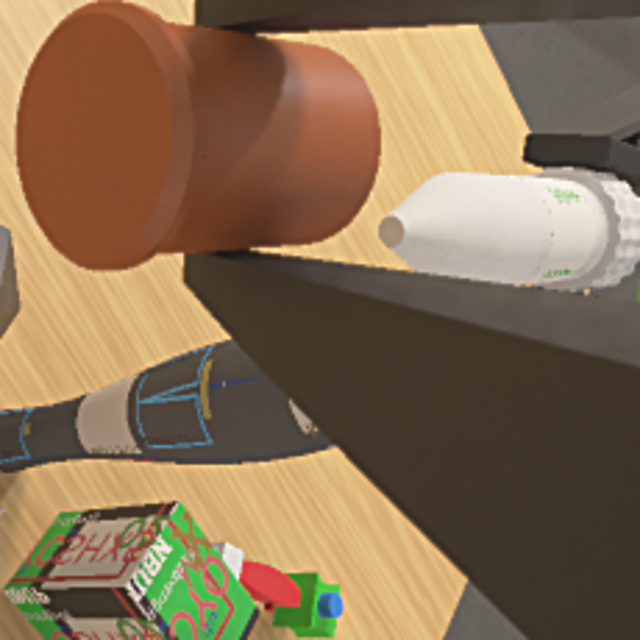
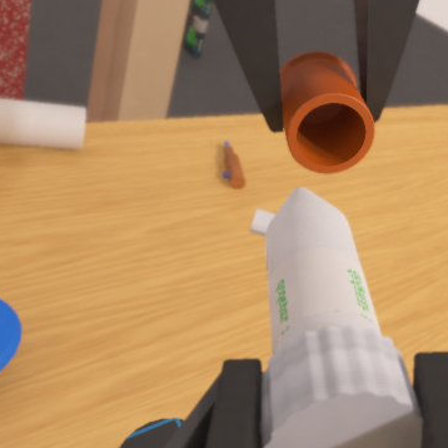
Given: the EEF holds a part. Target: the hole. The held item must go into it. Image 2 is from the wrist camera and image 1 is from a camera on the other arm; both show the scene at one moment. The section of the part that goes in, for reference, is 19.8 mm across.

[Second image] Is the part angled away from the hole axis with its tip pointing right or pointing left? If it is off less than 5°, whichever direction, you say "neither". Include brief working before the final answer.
Tip at [300, 195]
50 mm back along its center line: [327, 345]
If it were straight, that would be at [334, 344]
The difference has a component of 7.2 px left
At about 5.56 px/mm, that's 7.2 / 5.56 = 1.3 mm
Its tail end leans asin(1.3 / 50) = 1° that way, so its tip points right
Answer: neither
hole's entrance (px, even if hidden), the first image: [299, 144]
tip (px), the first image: [391, 231]
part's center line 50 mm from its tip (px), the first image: [541, 230]
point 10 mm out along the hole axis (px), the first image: [344, 146]
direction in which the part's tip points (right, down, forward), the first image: [-0.70, -0.02, -0.71]
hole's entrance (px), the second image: [331, 135]
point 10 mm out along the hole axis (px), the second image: [337, 150]
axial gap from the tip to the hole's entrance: 26.7 mm
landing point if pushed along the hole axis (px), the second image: [289, 147]
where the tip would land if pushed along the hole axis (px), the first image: [280, 237]
